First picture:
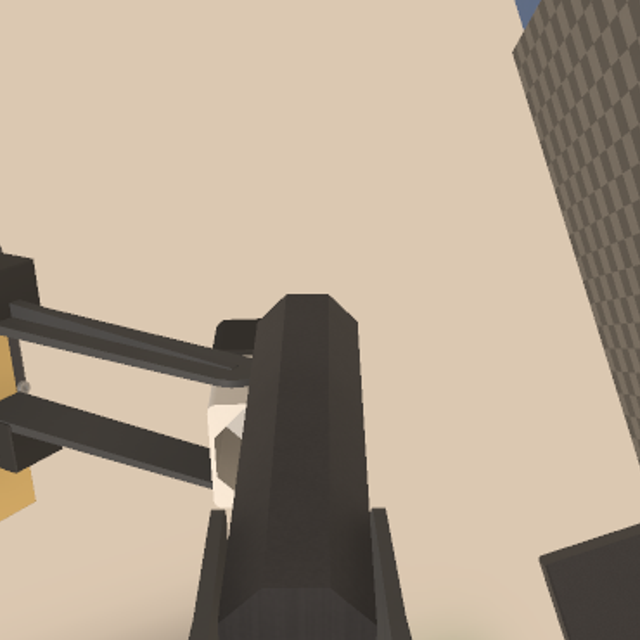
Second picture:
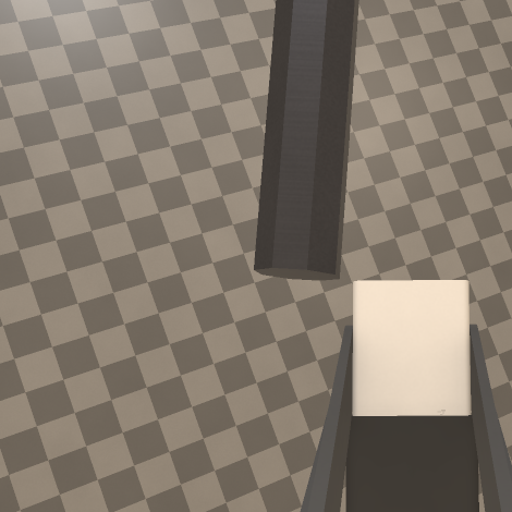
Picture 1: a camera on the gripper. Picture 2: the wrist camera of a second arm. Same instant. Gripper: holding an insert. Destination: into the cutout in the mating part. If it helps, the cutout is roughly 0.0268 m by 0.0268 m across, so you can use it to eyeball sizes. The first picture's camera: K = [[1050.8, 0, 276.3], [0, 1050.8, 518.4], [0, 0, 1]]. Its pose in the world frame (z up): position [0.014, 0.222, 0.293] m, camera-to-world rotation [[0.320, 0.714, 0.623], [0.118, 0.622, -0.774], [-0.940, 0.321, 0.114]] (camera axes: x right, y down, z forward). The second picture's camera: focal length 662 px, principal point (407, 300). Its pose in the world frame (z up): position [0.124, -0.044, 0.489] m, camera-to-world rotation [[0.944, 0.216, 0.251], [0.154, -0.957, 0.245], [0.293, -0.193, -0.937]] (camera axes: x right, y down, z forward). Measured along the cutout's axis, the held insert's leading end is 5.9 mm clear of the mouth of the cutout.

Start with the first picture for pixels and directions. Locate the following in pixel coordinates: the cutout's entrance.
(267, 456)

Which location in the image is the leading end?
(307, 341)

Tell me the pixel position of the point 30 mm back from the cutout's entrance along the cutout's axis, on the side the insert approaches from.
(265, 514)

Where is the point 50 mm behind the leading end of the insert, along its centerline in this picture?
(303, 446)

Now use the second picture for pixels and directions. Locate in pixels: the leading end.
(297, 274)

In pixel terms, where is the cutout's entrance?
(410, 288)

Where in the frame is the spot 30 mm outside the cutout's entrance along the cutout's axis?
(410, 182)

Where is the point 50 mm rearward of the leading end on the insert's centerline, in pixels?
(310, 108)

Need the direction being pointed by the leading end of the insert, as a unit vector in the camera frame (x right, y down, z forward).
[-0.06, 0.99, -0.10]

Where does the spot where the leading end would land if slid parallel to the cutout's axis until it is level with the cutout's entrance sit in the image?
(297, 294)

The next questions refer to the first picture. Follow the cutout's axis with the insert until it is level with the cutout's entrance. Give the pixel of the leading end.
(307, 332)

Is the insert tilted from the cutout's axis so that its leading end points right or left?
Right

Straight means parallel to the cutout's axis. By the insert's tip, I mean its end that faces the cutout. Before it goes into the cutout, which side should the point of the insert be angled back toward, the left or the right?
It should be angled back toward the left.

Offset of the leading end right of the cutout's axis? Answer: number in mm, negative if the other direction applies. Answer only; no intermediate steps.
9.5

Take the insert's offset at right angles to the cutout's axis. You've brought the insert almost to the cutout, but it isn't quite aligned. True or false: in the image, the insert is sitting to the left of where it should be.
False

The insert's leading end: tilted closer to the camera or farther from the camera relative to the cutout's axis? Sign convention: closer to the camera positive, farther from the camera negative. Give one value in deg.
4

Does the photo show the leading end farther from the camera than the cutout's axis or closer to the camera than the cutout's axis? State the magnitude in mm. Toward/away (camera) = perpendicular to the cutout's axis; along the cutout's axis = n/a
Closer, 33.3 mm

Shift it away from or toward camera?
Away

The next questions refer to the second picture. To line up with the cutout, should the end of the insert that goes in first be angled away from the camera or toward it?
toward

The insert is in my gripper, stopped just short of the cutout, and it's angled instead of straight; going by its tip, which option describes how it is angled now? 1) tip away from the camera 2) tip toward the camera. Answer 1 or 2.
1
